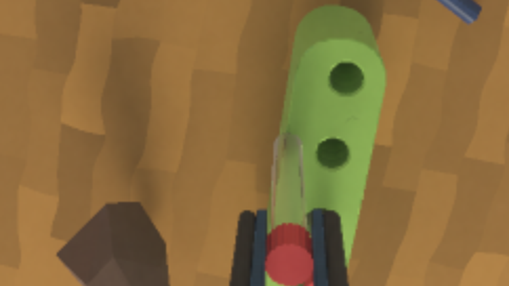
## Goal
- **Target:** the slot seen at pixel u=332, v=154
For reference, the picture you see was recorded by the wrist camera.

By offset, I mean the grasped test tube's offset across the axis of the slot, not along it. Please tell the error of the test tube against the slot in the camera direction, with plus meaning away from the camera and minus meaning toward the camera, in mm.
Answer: -4 mm

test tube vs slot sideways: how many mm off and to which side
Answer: 12 mm, left

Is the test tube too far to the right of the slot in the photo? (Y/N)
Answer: N

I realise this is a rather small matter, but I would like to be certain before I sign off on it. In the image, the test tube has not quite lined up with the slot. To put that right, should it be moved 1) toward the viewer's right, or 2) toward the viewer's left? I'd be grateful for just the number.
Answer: 1

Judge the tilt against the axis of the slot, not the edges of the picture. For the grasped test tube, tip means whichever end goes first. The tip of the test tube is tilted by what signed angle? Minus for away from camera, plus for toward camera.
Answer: -2°
